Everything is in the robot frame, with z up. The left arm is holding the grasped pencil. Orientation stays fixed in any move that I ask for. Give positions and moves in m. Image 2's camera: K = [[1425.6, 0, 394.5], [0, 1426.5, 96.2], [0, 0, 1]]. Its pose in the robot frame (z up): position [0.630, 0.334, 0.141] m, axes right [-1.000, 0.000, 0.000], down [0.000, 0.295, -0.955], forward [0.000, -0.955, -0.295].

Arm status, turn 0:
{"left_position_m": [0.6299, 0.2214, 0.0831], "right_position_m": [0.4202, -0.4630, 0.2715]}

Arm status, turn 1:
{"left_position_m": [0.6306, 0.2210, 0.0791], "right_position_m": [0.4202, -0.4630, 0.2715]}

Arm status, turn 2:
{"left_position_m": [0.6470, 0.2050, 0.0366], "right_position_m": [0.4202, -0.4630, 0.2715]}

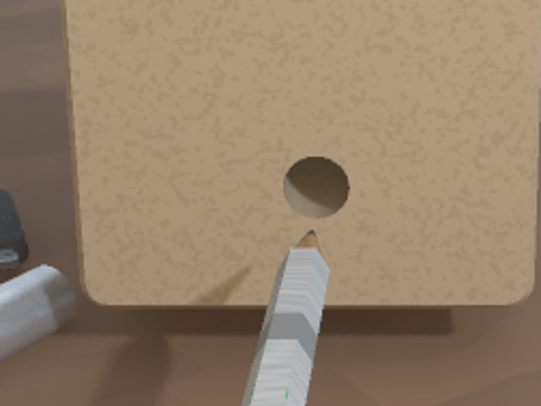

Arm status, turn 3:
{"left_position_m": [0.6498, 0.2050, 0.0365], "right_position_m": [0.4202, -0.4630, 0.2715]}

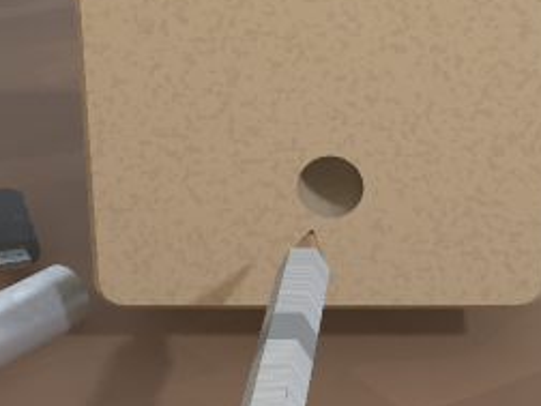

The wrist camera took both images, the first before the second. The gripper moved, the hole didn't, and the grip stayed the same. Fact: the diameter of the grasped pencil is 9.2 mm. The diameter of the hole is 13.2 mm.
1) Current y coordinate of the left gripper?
0.2050 m
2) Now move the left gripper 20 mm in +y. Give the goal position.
[0.6498, 0.2250, 0.0365]
